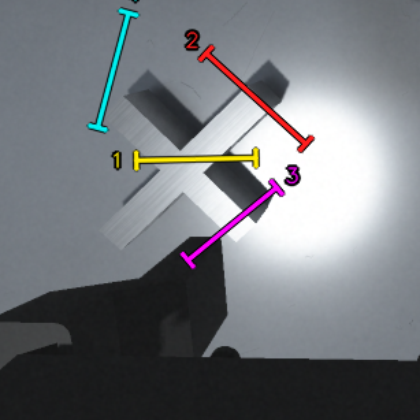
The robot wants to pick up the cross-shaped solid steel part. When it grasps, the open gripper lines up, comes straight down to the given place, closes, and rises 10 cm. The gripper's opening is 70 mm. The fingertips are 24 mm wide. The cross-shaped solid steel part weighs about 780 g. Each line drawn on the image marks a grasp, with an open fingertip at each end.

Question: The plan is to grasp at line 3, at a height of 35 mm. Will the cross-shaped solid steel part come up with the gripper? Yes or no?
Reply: No
